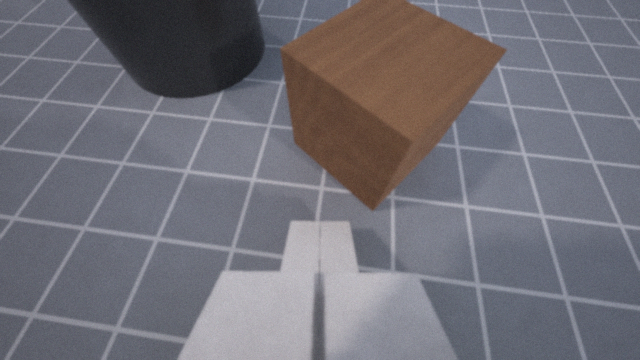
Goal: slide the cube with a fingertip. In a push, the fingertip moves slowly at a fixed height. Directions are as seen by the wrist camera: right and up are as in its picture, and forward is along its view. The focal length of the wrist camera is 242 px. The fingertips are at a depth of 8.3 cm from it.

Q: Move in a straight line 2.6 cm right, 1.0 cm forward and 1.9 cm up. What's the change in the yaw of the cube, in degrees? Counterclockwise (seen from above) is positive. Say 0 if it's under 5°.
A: 26
